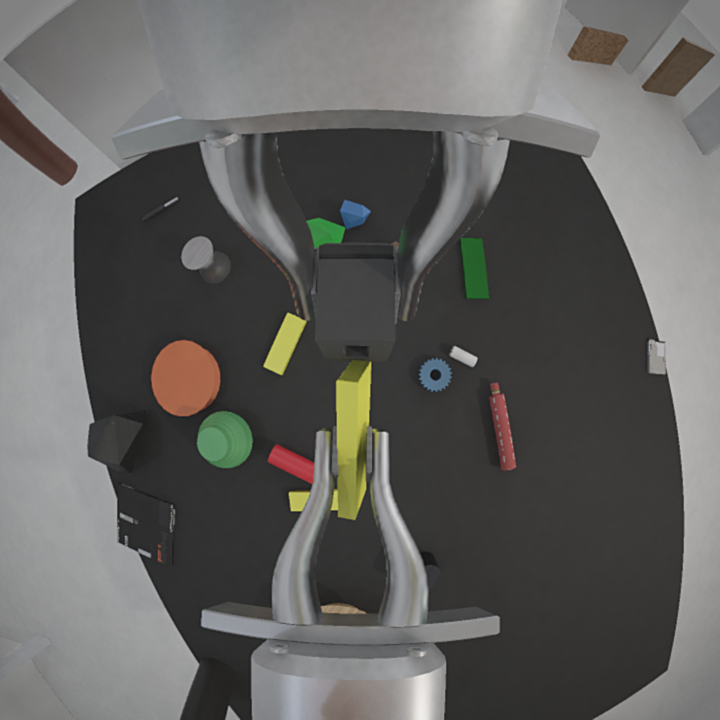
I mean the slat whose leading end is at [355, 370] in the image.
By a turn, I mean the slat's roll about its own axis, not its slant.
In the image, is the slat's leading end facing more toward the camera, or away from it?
toward
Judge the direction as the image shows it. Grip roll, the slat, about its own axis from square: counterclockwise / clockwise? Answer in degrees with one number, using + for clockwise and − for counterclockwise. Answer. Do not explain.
+13
